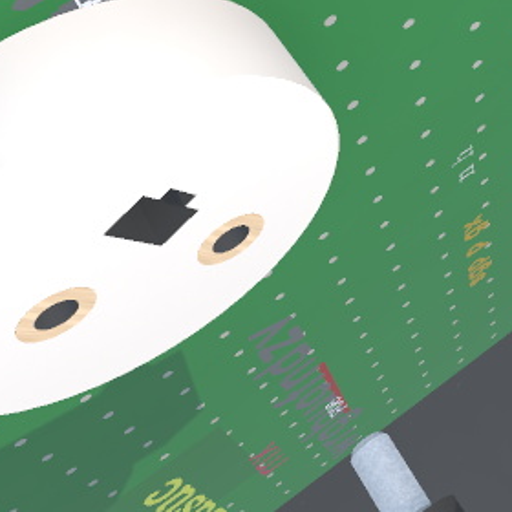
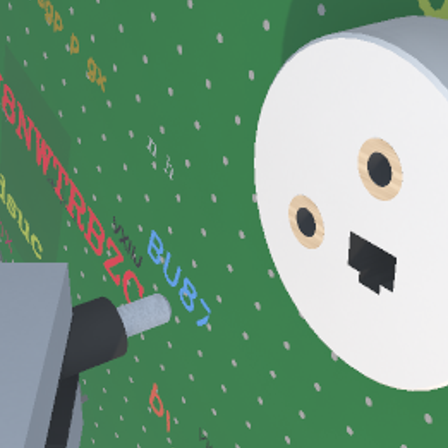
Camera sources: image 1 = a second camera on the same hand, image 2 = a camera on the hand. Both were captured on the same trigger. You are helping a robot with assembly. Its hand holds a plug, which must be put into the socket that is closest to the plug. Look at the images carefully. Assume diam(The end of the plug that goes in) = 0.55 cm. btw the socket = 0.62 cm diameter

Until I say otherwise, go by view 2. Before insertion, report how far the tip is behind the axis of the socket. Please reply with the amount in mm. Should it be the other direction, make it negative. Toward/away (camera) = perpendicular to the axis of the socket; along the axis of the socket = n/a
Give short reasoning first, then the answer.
View 2: tip at (165, 306), socket at (306, 222)
View 1: tip at (365, 442), socket at (231, 239)
Let g be the gap along the axis, d the offset away from view 2's camera, and s the offset downward in view 2
s ≈ 5.8 mm
In view 2 it looks 28.4 mm out along the axis: 0.82 g + 0.57 d - 0.01 s = 28.4
In view 1 it looks 1.2 mm across the axis (right is positive): 0.86 d + 0.52 s = 1.2
Solving: g = 36.2 mm, d = -2.1 mm
=> -2.1
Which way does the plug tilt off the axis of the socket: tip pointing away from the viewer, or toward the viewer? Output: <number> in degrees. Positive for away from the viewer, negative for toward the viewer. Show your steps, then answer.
Tip at (165, 306)
10 mm back along its center line: (116, 324)
If it were straight, that would be at (116, 324)
The difference has a component of 0.0 px toward the viewer
At about 2.14 px/mm, that's 0.0 / 2.14 = 0.0 mm
Its rear end leans asin(0.0 / 10) = 0° that way
=> 0
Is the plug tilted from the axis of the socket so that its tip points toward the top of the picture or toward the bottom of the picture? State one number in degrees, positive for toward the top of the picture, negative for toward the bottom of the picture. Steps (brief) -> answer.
Tip at (165, 306)
10 mm back along its center line: (116, 324)
If it were straight, that would be at (116, 324)
The difference has a component of 0.0 px toward the bottom of the picture
At about 5.74 px/mm, that's 0.0 / 5.74 = 0.0 mm
Its rear end leans asin(0.0 / 10) = 0° that way
=> 0
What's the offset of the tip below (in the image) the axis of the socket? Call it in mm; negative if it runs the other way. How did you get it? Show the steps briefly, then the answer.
Tip at (165, 306), socket at (306, 222)
Gap along the axis ≈ 36.0 mm
Pushed straight in, it lands at (321, 248)
Its miss has a component of 29.7 px toward the bottom of the picture
Scale that way ≈ 5.08 px/mm
Offset = 29.7 / 5.08 = 5.8 mm
=> +5.8
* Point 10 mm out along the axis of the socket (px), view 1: (264, 293)
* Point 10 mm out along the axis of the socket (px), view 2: (265, 236)
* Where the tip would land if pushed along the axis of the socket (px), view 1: (228, 218)
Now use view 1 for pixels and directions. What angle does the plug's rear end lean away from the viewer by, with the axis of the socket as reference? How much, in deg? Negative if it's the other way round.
0
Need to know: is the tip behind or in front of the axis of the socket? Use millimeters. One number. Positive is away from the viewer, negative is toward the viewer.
-6.1
